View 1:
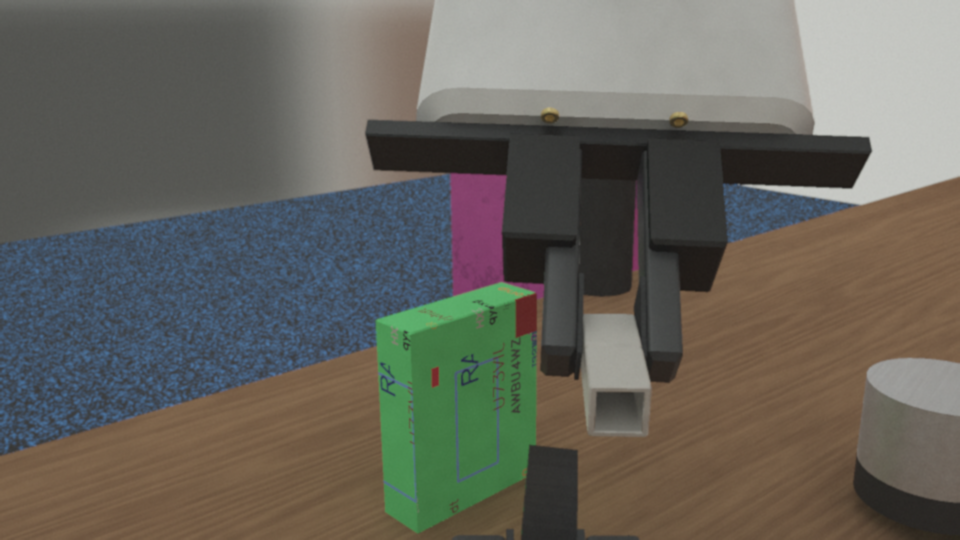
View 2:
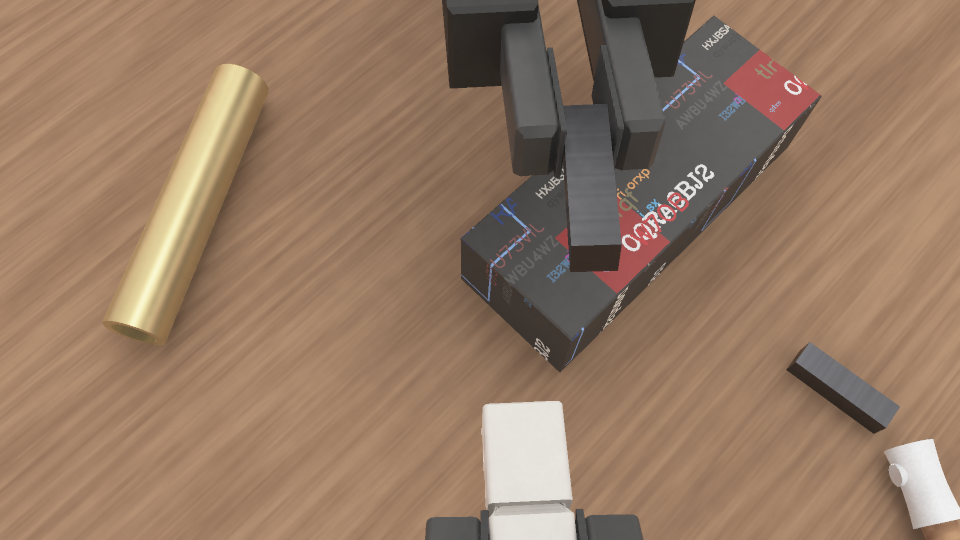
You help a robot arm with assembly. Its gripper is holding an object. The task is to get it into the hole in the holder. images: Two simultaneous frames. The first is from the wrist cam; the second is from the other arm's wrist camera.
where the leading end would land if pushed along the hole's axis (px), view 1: (548, 386)
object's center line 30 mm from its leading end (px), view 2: (584, 130)
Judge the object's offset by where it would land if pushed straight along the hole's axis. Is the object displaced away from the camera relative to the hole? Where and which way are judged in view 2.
No
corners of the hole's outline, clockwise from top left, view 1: (596, 392), (644, 392), (641, 432), (594, 431)
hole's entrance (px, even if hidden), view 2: (520, 416)
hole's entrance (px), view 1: (619, 412)
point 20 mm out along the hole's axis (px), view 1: (629, 472)
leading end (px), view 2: (595, 258)
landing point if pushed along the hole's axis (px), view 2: (615, 397)
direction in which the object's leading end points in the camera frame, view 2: [0.00, 0.85, -0.53]
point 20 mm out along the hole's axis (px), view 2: (512, 312)
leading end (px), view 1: (551, 466)
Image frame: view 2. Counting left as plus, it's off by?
-15.9 mm
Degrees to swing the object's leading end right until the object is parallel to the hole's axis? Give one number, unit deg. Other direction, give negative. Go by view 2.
3
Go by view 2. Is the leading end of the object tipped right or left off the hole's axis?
left
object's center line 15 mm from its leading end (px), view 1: (548, 524)
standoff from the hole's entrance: 26.7 mm
